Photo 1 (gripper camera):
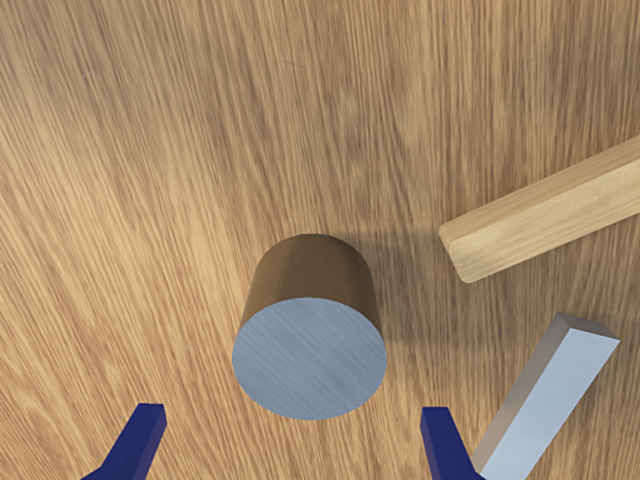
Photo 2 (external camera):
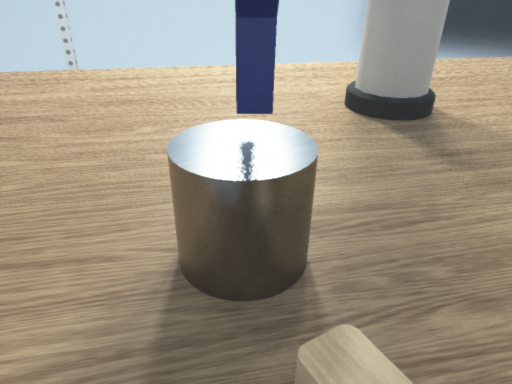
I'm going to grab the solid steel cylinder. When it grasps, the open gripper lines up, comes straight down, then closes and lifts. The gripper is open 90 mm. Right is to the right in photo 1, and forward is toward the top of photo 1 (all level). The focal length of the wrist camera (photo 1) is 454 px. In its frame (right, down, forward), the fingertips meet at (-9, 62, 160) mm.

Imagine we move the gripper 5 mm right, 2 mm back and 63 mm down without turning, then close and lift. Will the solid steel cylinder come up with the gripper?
Yes.

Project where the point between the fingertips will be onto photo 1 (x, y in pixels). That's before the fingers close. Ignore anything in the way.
(312, 317)

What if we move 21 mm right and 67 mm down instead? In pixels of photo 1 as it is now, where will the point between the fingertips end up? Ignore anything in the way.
(344, 308)

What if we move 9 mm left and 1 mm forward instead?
(266, 412)
